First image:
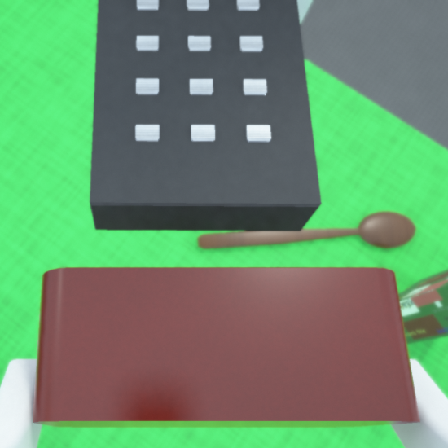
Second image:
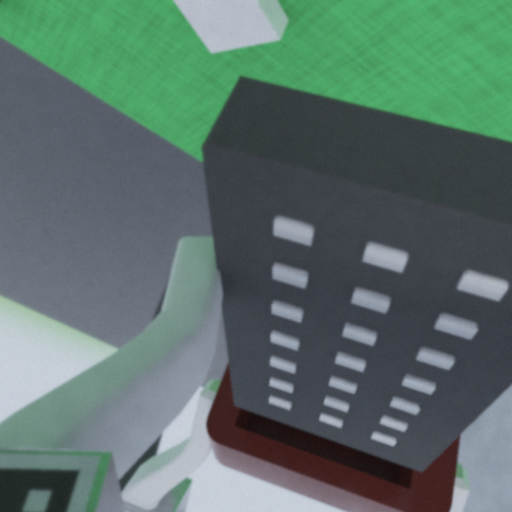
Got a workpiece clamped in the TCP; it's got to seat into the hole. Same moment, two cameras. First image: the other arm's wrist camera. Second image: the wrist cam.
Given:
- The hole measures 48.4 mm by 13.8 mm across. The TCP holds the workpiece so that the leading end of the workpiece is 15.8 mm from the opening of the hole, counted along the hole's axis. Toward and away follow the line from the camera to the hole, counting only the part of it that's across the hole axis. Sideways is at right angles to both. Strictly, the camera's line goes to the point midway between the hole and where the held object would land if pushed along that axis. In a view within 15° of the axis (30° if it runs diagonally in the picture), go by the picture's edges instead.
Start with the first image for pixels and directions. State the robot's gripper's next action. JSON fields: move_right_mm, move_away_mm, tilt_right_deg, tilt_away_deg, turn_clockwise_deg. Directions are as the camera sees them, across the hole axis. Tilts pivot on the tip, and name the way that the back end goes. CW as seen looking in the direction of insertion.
{"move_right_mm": 0.1, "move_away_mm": -0.3, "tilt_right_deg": 0, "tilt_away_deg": 0, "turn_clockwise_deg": 0}
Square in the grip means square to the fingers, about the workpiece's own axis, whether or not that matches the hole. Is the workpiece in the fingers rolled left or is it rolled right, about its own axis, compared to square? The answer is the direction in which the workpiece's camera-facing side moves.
Left
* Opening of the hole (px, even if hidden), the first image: (204, 288)
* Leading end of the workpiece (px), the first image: (201, 219)
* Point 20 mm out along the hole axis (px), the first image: (201, 201)
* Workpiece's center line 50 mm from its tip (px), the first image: (194, 35)
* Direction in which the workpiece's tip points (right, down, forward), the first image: [-0.01, 0.95, -0.30]
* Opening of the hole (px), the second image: (326, 430)
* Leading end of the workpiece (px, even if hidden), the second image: (331, 412)
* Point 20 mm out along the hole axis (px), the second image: (333, 408)
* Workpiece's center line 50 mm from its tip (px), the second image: (357, 333)
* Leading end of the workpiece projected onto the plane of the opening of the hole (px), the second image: (326, 429)
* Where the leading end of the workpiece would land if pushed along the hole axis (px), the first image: (204, 288)
